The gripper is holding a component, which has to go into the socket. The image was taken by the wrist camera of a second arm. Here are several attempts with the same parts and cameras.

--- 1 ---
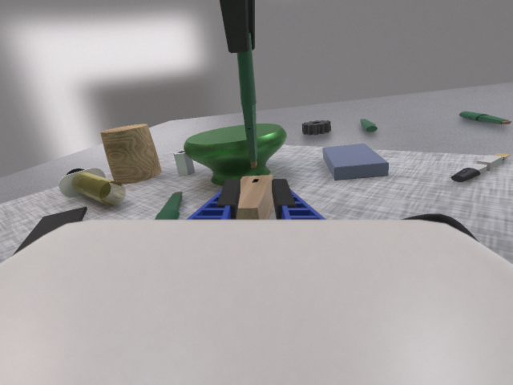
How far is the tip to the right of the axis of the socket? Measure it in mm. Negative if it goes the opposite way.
+0.3
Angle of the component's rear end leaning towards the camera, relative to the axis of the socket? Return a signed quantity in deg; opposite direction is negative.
+7
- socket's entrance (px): (255, 180)

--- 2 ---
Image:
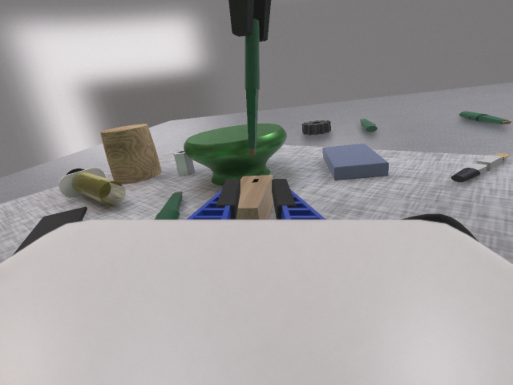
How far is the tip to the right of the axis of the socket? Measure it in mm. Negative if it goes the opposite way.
+0.3
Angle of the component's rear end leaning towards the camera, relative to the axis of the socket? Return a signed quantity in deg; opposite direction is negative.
-3
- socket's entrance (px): (255, 180)

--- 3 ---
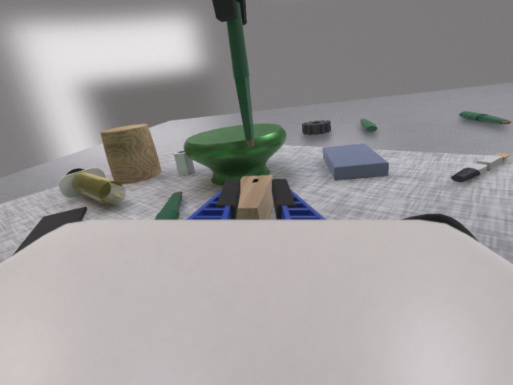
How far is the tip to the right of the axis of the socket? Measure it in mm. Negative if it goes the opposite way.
0.0
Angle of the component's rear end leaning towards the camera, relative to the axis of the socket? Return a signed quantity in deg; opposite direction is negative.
0
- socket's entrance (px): (255, 180)

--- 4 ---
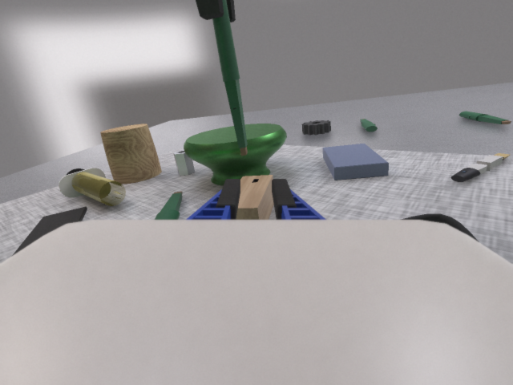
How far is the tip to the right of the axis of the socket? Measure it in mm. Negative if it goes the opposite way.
-5.2
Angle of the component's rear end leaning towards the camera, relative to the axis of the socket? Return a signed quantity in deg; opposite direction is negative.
+1
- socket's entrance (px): (255, 180)

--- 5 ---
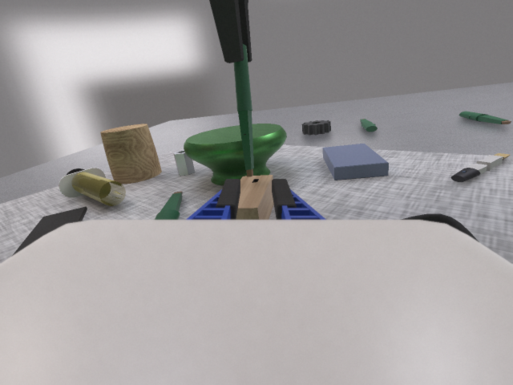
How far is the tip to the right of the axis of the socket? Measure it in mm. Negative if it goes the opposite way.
-3.4
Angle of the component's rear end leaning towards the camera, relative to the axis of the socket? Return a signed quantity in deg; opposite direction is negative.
-8
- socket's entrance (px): (255, 180)

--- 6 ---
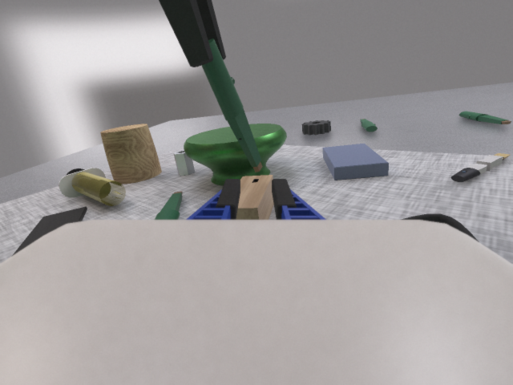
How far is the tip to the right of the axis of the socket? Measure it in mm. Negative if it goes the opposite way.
+3.7
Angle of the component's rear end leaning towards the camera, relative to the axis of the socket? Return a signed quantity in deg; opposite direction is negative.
+18
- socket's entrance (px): (255, 180)

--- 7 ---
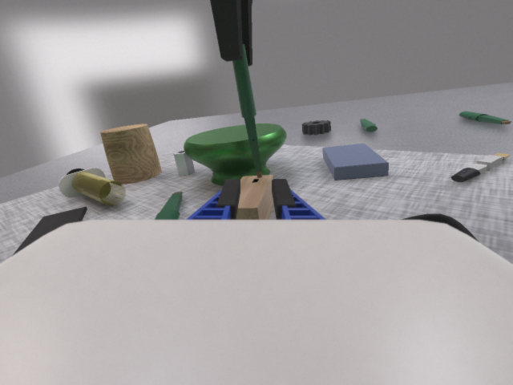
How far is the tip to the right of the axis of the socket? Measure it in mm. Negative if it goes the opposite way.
+3.5
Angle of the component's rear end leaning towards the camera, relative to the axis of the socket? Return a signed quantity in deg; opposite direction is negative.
+8
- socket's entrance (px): (255, 180)

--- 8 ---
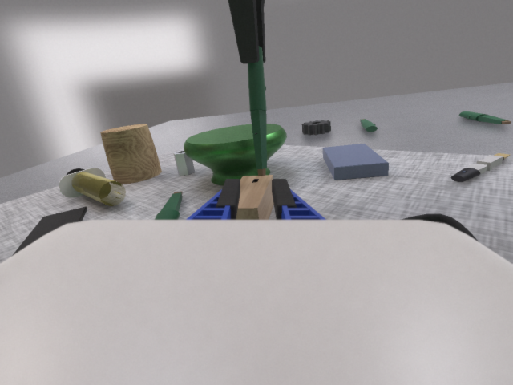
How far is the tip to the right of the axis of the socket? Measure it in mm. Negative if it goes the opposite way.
+5.4
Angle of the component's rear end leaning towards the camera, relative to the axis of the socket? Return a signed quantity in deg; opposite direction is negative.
-11
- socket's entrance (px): (255, 180)
